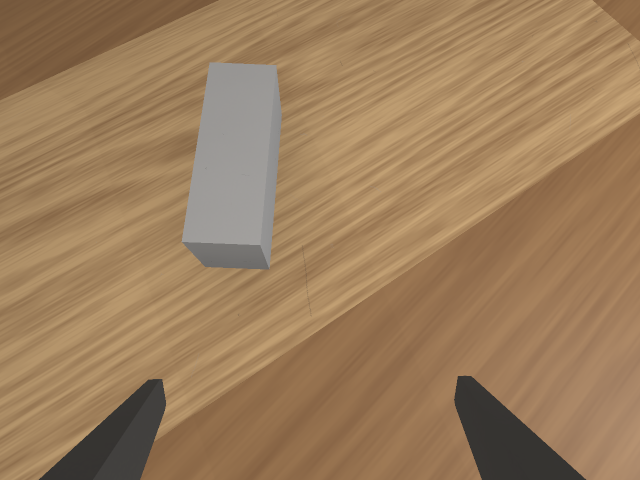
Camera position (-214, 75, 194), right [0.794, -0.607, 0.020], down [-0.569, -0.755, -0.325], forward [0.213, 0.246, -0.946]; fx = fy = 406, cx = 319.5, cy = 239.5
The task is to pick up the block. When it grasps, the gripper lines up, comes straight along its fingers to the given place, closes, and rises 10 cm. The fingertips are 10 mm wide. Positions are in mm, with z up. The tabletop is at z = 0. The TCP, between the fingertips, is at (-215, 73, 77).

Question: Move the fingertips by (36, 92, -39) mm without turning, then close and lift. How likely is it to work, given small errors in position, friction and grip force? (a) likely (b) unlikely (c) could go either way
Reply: a

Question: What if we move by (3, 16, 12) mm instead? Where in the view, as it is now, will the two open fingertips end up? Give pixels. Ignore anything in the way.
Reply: (124, 329) and (437, 327)

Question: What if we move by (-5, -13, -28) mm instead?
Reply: (201, 433) and (444, 430)
